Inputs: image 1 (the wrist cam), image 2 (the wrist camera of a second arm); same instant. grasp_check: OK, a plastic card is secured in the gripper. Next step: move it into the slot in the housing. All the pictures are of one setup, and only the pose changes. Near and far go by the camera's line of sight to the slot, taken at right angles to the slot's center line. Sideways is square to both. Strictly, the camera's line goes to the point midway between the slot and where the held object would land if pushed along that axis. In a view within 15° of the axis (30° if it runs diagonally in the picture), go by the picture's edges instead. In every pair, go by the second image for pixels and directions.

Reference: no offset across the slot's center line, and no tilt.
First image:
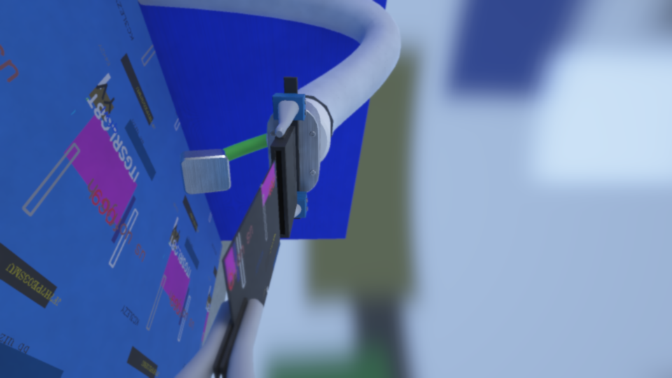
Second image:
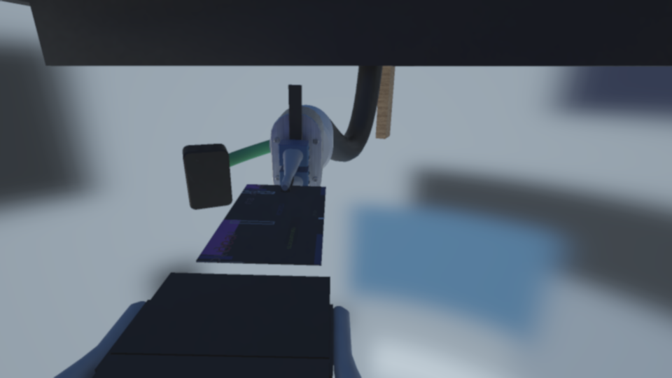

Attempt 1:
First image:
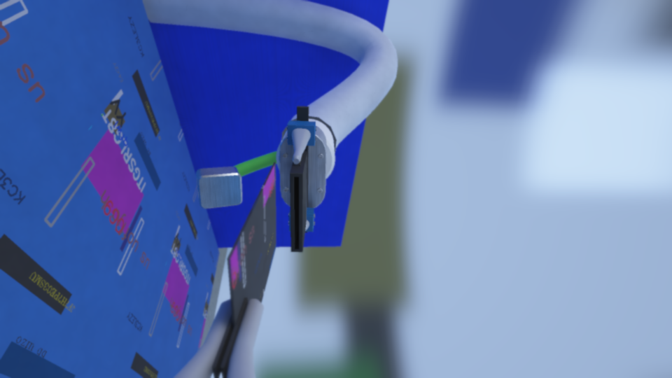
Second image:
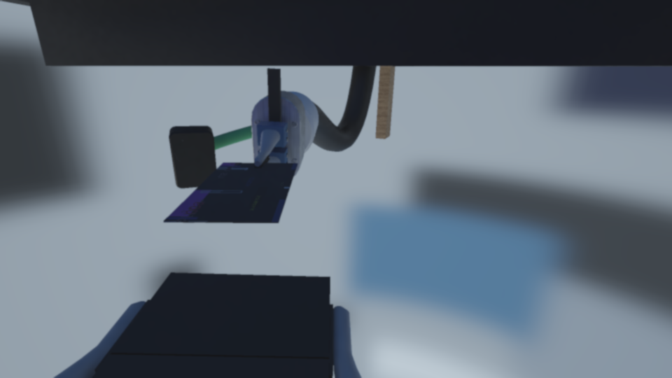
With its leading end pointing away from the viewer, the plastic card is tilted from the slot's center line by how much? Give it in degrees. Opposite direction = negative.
0
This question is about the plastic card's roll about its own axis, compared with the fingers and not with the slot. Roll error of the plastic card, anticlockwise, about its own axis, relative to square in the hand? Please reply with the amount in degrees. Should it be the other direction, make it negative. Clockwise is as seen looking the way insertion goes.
-3
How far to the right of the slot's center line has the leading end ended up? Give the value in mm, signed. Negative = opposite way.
-23.1
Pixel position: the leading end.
(220, 222)
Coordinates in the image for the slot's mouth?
(252, 282)

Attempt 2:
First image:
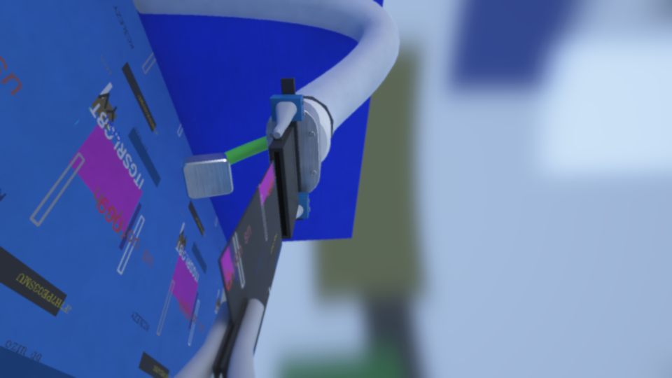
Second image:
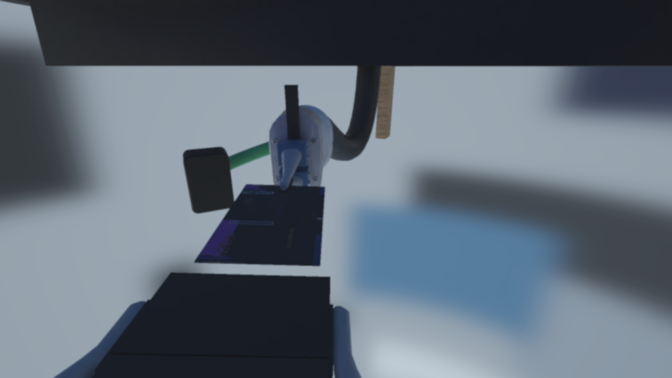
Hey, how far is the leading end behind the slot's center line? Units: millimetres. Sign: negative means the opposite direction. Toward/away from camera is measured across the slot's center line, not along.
0.2
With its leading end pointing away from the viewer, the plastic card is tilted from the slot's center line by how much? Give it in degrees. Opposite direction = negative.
0
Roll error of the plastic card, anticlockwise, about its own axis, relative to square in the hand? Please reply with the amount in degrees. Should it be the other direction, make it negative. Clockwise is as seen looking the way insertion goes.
2
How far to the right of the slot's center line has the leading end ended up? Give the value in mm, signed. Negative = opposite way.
-0.5
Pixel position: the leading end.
(257, 264)
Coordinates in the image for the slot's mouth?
(252, 282)

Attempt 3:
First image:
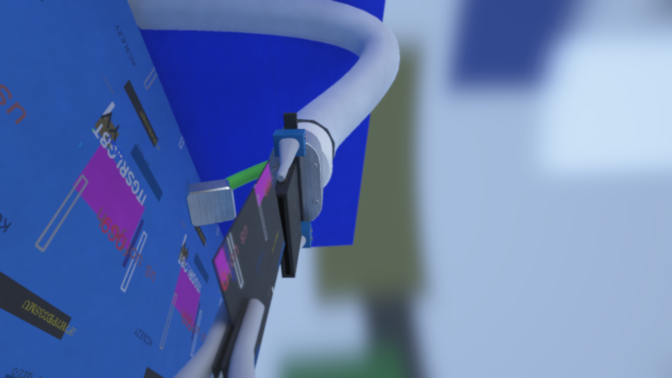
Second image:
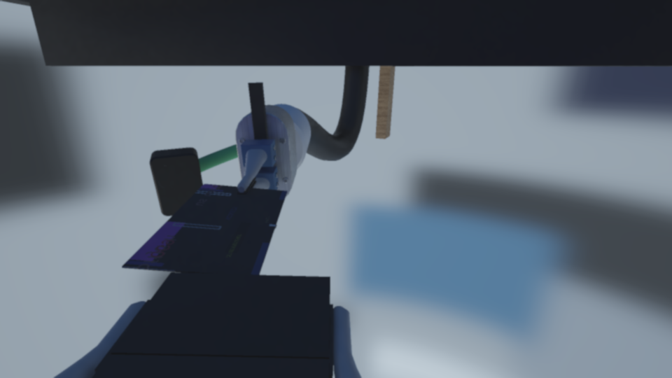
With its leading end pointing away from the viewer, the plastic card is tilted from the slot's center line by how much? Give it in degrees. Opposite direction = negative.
0
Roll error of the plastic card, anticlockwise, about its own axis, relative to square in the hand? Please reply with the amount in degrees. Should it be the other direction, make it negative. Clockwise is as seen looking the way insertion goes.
6
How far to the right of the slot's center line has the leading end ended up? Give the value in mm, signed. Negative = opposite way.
-23.2
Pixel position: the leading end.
(190, 272)
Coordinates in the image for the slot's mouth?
(252, 282)

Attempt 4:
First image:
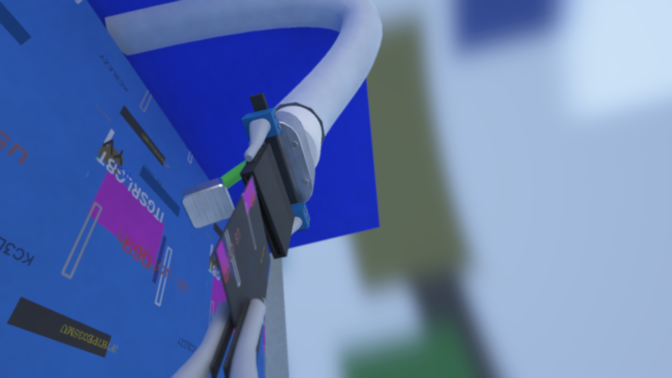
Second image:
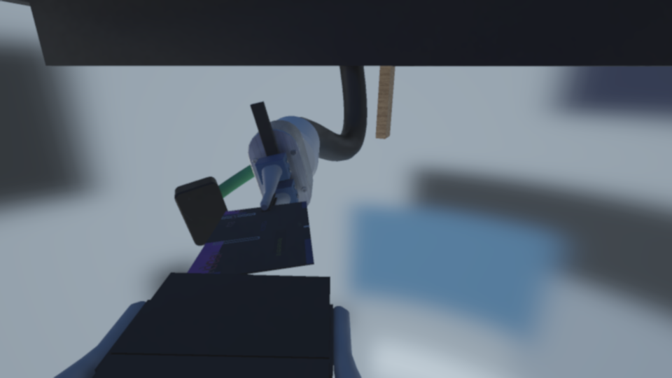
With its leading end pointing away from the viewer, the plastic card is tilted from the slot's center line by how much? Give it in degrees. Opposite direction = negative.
-10
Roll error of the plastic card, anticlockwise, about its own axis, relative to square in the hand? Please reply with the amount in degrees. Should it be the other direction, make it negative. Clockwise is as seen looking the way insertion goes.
8
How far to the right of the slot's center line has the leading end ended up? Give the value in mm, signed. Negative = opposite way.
-2.4
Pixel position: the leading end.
(249, 273)
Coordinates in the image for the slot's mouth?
(252, 282)

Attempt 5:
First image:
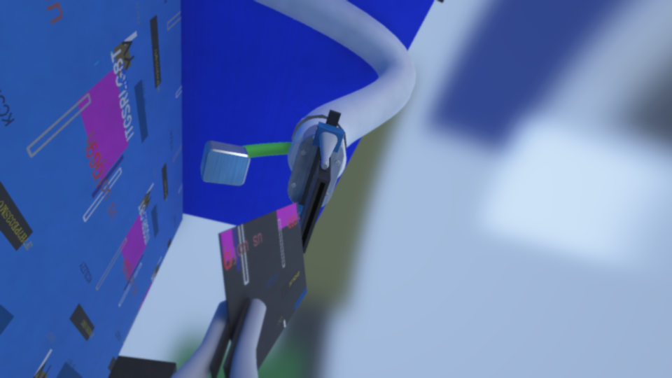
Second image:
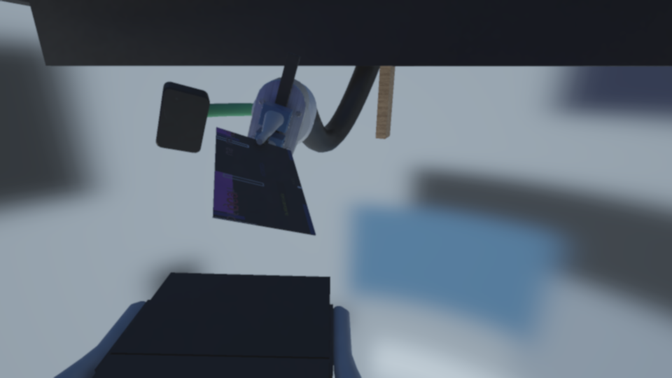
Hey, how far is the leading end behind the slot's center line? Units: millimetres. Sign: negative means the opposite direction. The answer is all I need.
-3.1
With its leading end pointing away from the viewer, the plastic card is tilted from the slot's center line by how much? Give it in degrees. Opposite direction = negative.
10
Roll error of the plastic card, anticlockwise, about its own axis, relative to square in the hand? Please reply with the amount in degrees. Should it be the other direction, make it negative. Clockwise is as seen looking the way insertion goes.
6
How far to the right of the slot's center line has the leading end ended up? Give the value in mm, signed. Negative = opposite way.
-1.5
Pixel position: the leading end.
(268, 227)
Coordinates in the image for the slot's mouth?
(252, 282)
